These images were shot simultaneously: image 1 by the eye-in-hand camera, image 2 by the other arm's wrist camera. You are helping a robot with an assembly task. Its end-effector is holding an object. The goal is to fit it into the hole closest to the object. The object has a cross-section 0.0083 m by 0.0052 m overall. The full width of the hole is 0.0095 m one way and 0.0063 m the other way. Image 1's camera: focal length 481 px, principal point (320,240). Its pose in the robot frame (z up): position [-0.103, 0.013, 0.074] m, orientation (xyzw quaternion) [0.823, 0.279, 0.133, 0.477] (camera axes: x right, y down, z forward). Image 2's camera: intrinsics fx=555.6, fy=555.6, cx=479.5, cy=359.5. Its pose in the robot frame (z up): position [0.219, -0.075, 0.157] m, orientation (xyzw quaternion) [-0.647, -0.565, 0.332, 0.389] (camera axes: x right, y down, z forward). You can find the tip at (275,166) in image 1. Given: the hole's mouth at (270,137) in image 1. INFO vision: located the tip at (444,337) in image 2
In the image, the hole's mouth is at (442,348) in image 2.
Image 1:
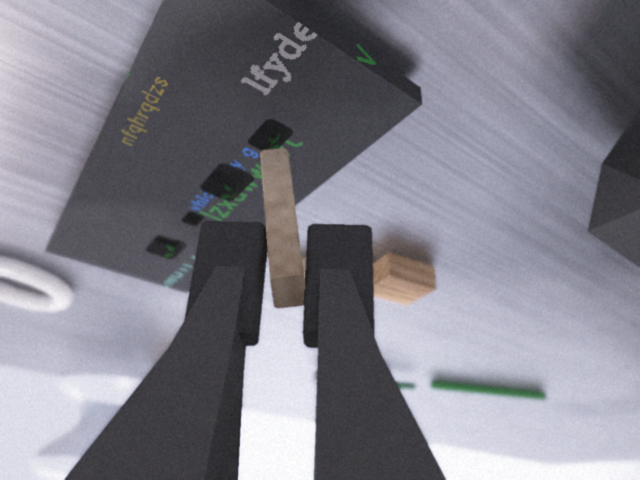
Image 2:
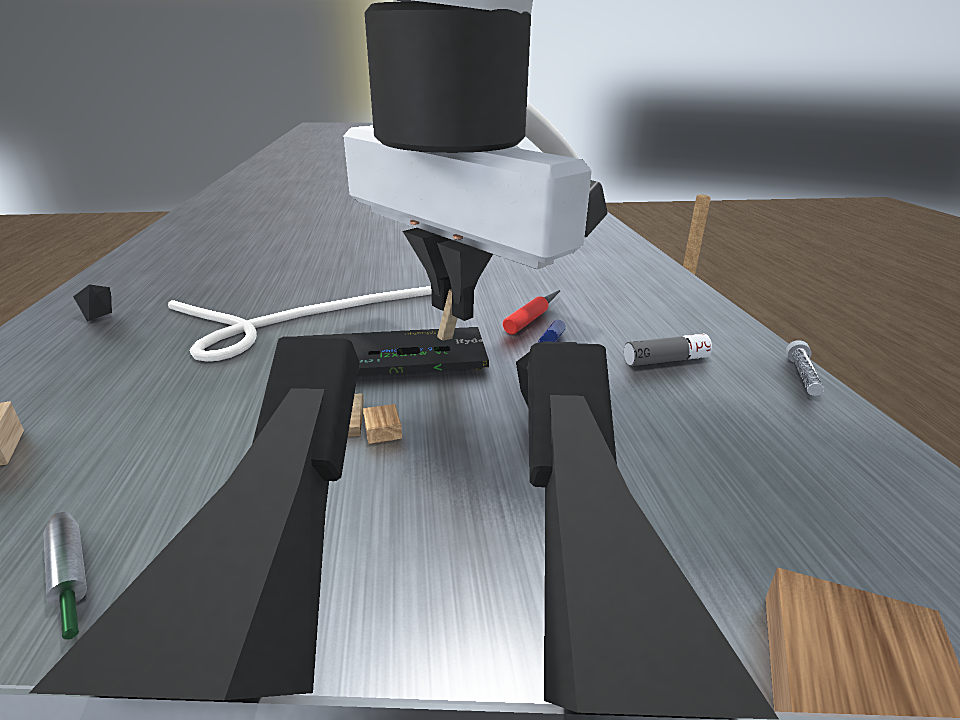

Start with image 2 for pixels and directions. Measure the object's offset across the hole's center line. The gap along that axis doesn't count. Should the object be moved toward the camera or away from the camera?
away from the camera
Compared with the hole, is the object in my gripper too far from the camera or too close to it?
It's too close to the camera.
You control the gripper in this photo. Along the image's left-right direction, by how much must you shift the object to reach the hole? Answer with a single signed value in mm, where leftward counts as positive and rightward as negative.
+1.6 mm
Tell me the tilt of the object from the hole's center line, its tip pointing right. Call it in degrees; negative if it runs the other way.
-14
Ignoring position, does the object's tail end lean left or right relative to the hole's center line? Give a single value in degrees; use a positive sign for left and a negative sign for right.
-14
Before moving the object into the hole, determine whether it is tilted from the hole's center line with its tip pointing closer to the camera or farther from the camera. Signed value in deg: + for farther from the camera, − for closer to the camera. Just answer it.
1
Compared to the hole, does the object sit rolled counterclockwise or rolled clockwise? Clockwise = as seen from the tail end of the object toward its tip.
Counterclockwise
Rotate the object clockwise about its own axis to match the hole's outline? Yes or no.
Yes
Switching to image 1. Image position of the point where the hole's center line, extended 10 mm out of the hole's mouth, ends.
(265,176)
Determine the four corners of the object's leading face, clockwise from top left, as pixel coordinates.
(260,150), (287,148), (290,181), (264,183)
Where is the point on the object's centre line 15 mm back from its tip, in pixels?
(281,222)
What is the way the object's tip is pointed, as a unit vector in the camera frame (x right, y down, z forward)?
[-0.13, -0.75, 0.65]
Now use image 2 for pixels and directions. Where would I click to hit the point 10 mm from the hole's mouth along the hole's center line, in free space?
(441,333)
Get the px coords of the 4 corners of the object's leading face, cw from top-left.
(436,336), (447,334), (452,338), (442,340)
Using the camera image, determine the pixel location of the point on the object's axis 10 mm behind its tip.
(448,322)
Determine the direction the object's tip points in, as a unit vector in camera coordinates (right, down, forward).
[-0.25, 0.85, 0.46]
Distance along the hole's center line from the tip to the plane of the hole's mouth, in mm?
8.0 mm
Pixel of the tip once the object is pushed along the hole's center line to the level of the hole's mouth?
(445,349)
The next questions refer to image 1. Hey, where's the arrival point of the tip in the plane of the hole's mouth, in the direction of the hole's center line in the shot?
(279,135)
